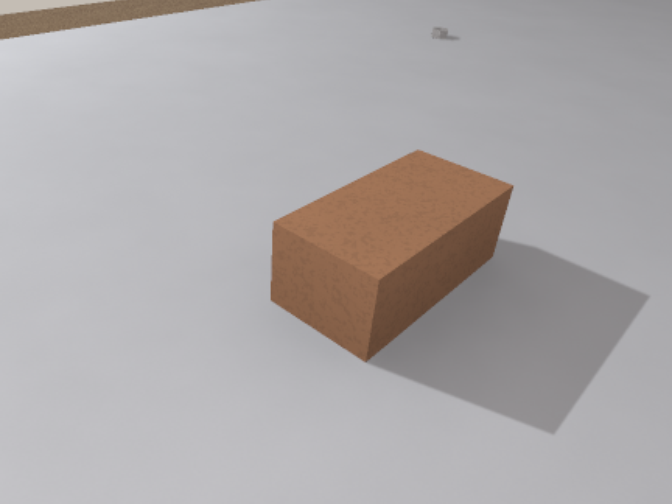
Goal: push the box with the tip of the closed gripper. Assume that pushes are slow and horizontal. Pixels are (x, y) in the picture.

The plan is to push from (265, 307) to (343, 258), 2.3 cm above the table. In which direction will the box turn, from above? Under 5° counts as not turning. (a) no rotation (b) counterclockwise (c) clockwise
a
